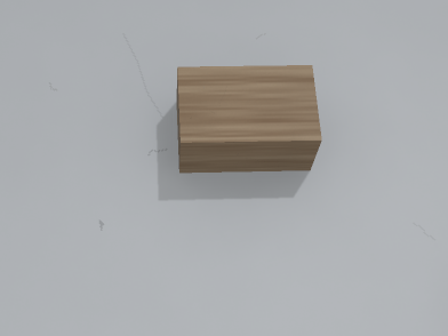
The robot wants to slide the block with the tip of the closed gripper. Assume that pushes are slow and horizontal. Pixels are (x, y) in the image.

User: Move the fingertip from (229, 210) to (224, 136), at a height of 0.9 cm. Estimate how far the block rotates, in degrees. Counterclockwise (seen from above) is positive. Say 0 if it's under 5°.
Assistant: -15

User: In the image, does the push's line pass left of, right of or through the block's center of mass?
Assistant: Left of it

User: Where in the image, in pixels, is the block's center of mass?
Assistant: (245, 119)

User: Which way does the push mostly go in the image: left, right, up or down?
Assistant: up
